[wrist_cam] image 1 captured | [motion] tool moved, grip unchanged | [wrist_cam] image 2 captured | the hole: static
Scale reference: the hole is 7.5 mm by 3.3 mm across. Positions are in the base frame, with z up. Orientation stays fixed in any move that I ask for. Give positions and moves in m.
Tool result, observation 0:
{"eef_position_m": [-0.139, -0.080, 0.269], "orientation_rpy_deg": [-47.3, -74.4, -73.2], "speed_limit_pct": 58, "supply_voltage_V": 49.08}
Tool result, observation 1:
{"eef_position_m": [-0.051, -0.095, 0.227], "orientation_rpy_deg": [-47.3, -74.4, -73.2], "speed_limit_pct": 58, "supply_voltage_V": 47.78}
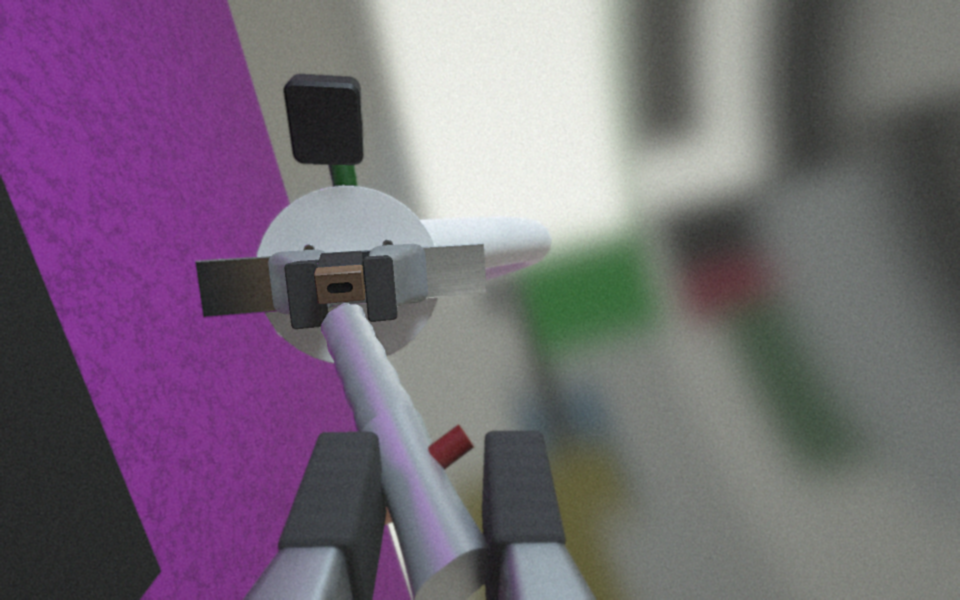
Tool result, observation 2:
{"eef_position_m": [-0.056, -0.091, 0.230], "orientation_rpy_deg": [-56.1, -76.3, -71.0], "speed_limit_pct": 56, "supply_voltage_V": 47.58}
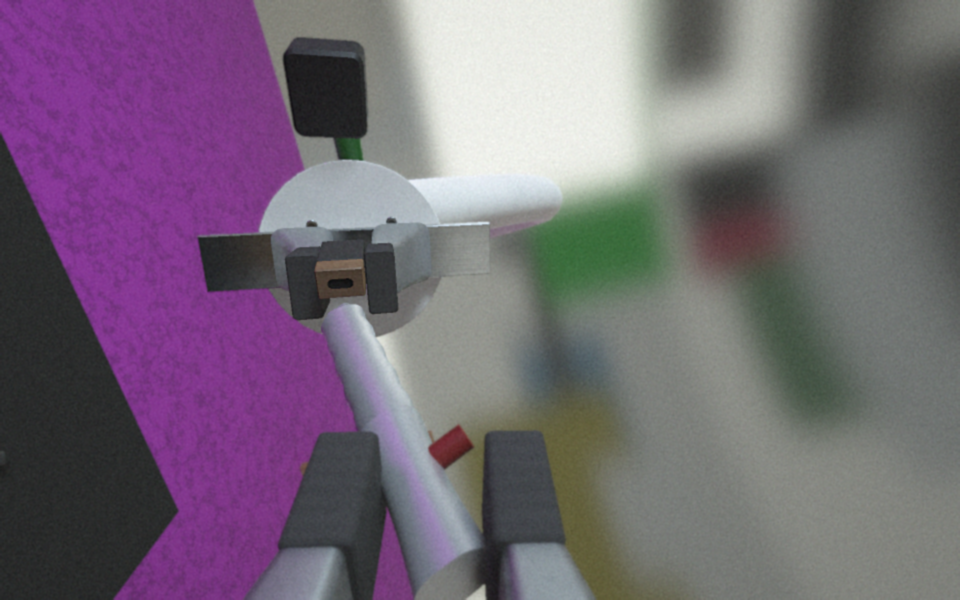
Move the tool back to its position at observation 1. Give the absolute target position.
[-0.051, -0.095, 0.227]
